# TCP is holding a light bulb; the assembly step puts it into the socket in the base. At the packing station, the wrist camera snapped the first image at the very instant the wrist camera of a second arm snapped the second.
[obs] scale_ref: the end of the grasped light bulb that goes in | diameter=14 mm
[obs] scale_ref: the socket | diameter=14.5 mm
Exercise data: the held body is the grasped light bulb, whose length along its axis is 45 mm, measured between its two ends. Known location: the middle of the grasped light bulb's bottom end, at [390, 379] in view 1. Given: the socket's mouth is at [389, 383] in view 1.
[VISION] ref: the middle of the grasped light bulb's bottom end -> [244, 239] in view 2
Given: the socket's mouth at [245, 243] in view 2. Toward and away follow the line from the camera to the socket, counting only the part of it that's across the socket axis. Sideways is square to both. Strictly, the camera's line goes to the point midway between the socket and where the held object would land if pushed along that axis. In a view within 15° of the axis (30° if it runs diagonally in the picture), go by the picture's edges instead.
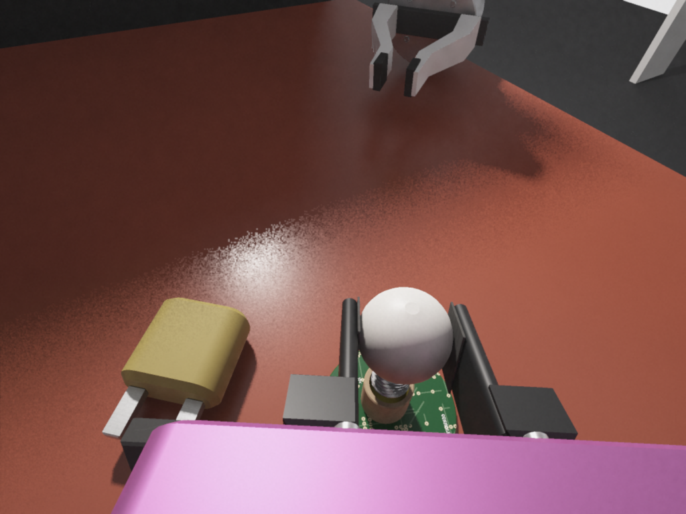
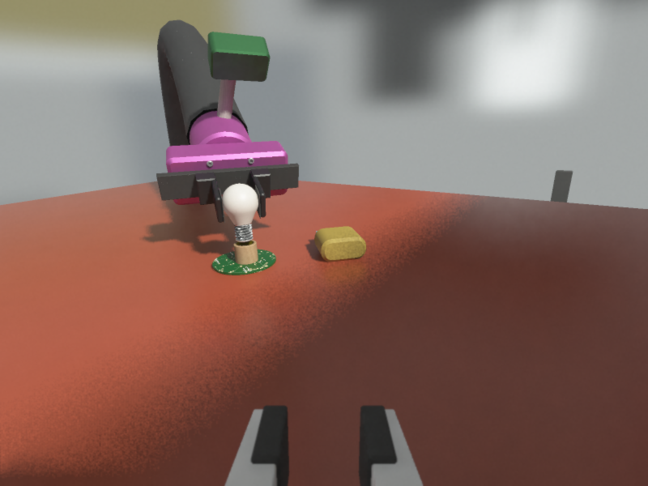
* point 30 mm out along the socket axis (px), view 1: [402, 341]
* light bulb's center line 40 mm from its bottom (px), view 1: [409, 317]
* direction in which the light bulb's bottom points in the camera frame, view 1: [-0.04, 0.66, 0.75]
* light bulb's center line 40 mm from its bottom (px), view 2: [238, 190]
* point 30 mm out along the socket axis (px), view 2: [240, 206]
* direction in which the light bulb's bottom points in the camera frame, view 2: [0.03, 0.95, 0.33]
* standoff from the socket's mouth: 3.0 mm
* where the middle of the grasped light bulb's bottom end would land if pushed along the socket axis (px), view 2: [245, 243]
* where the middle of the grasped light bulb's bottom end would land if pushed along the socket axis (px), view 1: [389, 383]
